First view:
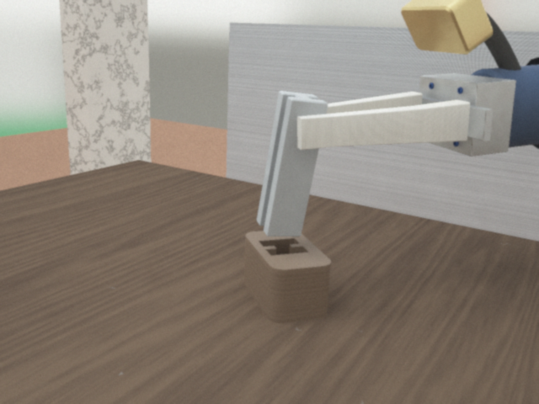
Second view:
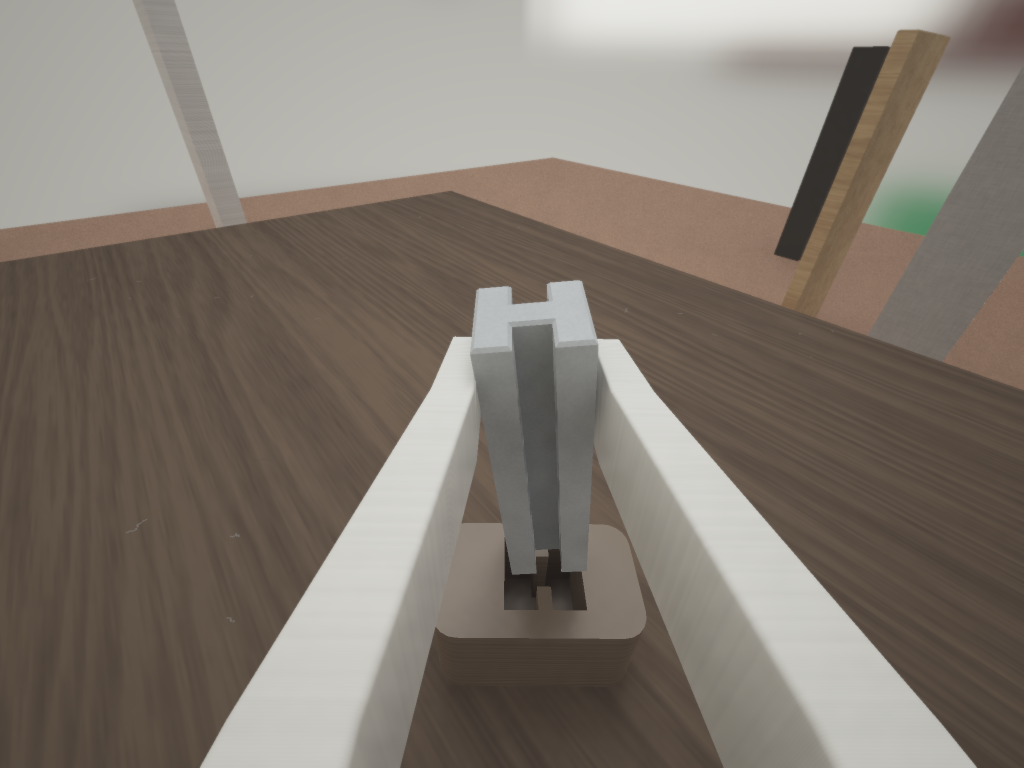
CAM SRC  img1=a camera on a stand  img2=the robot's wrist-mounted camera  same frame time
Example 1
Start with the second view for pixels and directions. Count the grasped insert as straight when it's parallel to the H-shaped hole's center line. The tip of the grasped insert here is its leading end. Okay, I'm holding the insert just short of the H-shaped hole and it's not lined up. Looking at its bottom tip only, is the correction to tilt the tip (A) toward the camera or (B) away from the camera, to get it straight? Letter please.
A

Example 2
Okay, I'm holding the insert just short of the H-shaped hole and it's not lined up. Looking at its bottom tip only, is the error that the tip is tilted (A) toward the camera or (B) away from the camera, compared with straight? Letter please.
B

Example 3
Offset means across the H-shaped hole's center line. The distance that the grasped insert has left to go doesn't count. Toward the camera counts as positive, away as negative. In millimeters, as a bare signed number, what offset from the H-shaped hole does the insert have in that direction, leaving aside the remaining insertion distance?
-4.4

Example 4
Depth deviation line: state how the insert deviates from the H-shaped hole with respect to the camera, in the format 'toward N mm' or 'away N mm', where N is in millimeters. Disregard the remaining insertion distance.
away 4.4 mm

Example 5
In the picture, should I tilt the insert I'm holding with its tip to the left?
Yes

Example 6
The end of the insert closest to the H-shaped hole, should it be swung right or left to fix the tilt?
It should be swung left.
